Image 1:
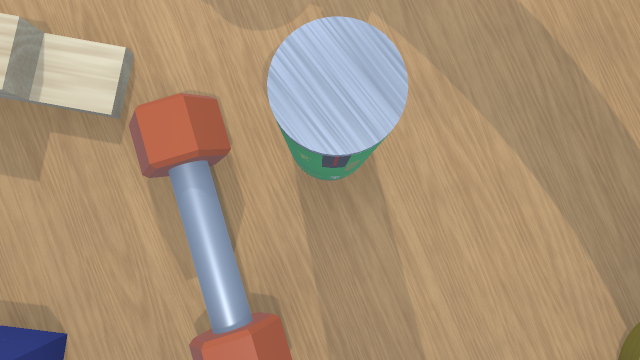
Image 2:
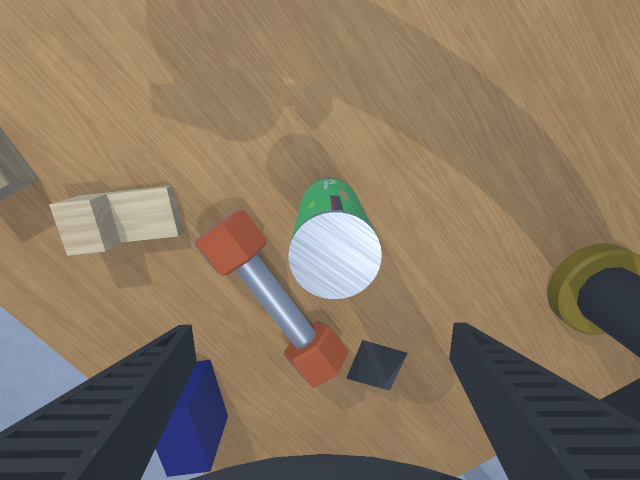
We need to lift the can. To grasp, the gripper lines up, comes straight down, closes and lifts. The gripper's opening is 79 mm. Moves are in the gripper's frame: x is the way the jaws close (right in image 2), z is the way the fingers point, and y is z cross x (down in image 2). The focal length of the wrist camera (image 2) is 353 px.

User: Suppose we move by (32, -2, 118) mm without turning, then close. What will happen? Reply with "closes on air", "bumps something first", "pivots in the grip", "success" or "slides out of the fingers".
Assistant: bumps something first

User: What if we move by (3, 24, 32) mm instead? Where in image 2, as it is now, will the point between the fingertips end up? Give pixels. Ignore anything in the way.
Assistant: (329, 347)

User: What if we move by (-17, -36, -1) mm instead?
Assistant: (259, 230)

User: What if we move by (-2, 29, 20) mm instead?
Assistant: (317, 376)

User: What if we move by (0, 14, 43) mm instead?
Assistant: (322, 312)

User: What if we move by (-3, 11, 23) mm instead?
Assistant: (314, 332)

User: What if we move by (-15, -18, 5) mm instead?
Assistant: (271, 281)

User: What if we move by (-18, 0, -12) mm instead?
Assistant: (257, 369)
